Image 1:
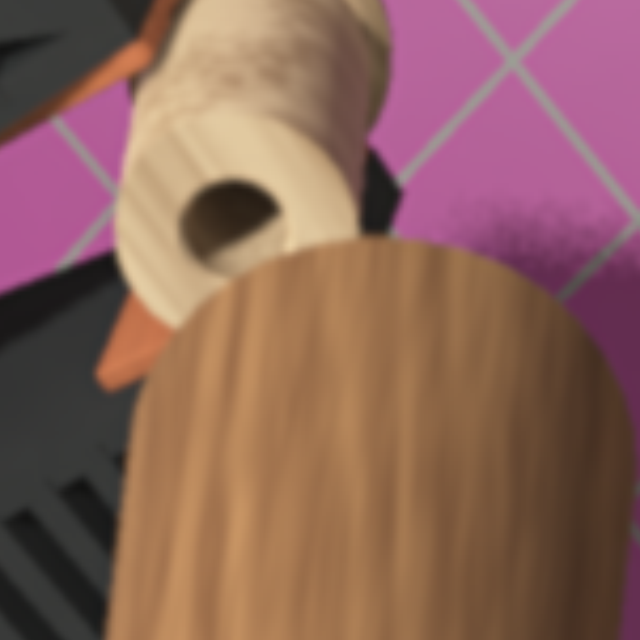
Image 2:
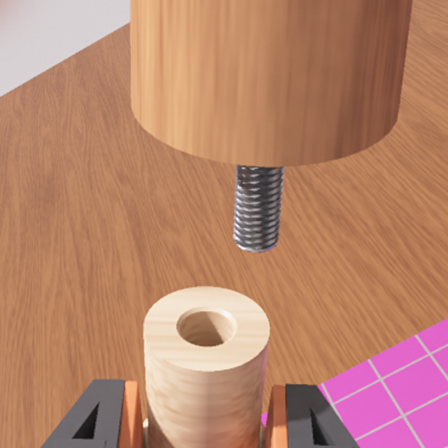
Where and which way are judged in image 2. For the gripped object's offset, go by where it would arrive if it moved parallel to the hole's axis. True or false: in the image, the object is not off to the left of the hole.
True
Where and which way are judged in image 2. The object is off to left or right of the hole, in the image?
Right
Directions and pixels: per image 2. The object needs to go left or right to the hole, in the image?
Left
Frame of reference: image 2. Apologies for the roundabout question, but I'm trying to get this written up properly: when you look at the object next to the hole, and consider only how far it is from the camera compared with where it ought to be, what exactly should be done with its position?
Move it closer to the camera
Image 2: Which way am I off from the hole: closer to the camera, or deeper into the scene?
Deeper into the scene.
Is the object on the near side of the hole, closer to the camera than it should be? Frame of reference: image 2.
No
